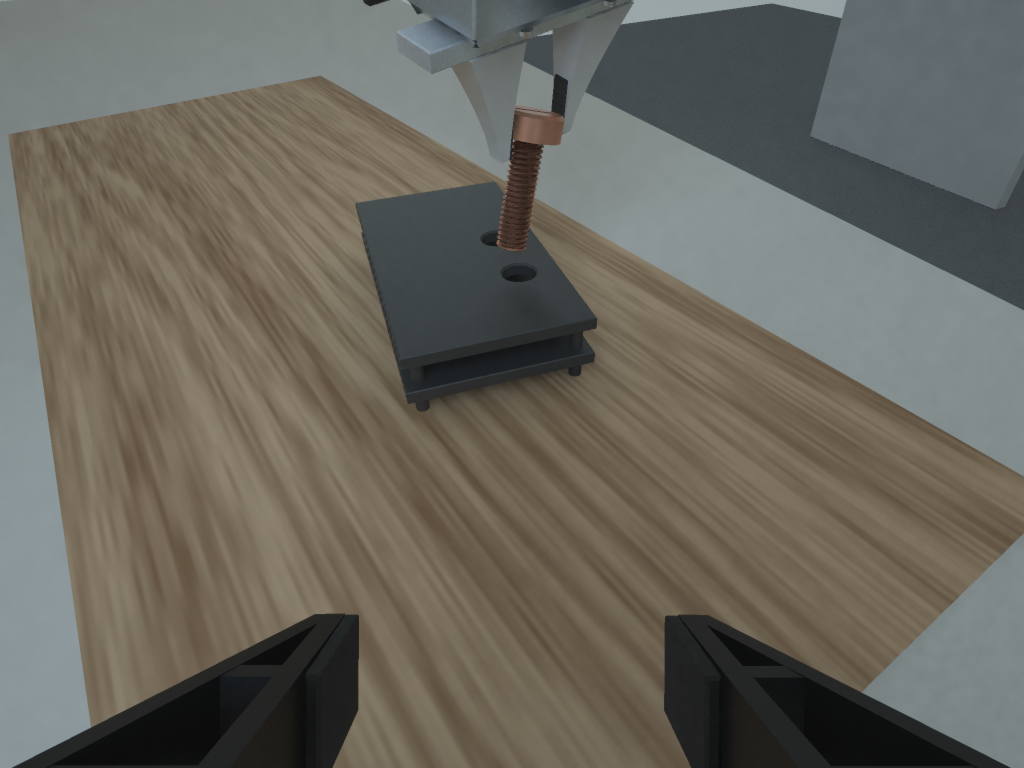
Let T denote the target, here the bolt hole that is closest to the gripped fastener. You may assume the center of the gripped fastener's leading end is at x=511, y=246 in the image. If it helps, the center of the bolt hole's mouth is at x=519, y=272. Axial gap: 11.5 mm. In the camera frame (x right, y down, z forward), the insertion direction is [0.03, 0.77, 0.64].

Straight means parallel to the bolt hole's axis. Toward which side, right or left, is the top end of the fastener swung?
right
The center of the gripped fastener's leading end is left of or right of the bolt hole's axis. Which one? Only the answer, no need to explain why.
Left
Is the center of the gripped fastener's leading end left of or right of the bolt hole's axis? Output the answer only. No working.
Left
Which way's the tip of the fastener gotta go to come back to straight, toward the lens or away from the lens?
Away
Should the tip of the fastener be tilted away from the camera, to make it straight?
Yes
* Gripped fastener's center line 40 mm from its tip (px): x=528, y=138
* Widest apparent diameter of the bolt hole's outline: 33 px
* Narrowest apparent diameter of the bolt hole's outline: 17 px
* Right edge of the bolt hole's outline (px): x=535, y=271
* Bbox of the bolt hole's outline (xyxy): [502, 263, 535, 280]
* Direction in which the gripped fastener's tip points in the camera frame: [-0.16, 0.86, 0.48]
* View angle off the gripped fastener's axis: 73 degrees
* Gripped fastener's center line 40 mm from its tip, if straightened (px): x=507, y=142
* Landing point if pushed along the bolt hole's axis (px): x=512, y=272
